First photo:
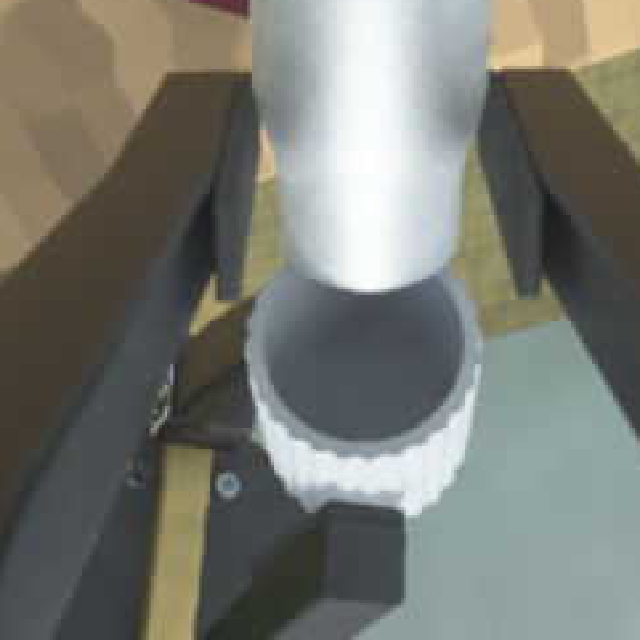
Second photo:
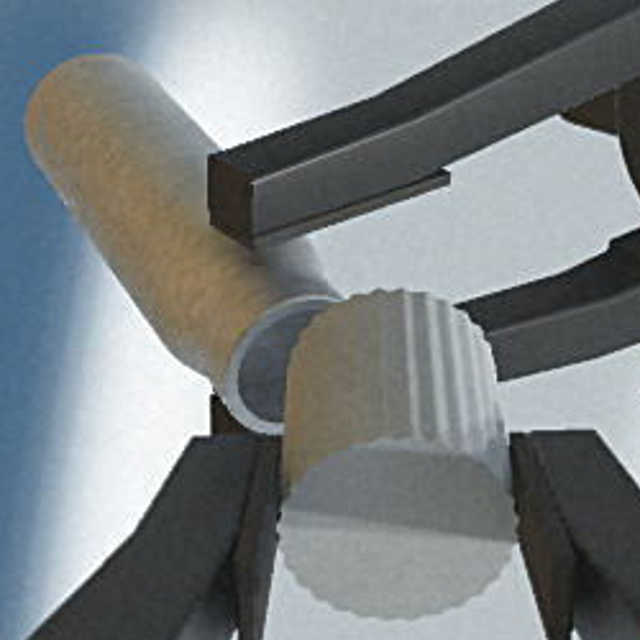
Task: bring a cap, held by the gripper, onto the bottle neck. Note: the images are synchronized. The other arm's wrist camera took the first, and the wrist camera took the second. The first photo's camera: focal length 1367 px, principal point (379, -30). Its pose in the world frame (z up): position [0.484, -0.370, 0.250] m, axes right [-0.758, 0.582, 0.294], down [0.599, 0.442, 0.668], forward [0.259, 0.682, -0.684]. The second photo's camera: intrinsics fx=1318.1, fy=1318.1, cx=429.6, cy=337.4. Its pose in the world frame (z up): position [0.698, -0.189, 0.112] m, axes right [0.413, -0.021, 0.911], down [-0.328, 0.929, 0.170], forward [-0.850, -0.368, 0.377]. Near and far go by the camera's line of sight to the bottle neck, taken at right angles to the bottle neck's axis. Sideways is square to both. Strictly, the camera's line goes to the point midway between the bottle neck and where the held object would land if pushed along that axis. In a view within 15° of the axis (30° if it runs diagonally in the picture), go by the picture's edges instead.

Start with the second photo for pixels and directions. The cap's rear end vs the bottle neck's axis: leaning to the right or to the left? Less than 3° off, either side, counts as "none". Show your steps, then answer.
Leading end at (391, 376)
30 mm back along its center line: (398, 531)
If it were straight, that would be at (516, 512)
The difference has a component of 101.6 px to the left
At about 9.01 px/mm, that's 101.6 / 9.01 = 11.3 mm
Its rear end leans asin(11.3 / 30) = 22° that way, so its leading end points to the right
Answer: Left

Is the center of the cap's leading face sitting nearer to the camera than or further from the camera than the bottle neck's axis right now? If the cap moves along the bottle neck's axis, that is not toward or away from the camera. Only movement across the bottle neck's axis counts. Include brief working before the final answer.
The second photo: leading end at (391, 376), bottle neck at (298, 367)
The first photo: leading end at (363, 339), bottle neck at (368, 232)
Let g be the gap along the axis, d the offset away from the second photo's camera, and s the offset to the right in the second photo
s ≈ 8.3 mm
In the second photo it looks 8.4 mm out along the axis: 0.65 g + 0.76 d - 0.03 s = 8.4
In the first photo it looks -0.5 mm across the axis (right is positive): 0.83 d - 0.56 s = -0.5
Solving: g = 7.5 mm, d = 5.0 mm
Answer: Further

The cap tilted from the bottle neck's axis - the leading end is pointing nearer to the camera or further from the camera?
Further
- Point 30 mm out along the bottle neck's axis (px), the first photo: (367, 417)
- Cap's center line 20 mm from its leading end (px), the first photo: (365, 395)
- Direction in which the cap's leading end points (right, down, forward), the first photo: [0.00, -0.57, -0.82]
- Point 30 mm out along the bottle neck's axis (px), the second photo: (408, 501)
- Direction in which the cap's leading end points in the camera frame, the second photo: [-0.05, -0.55, 0.84]
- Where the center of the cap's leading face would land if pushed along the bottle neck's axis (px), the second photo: (365, 347)
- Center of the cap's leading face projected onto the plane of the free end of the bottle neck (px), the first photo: (363, 289)
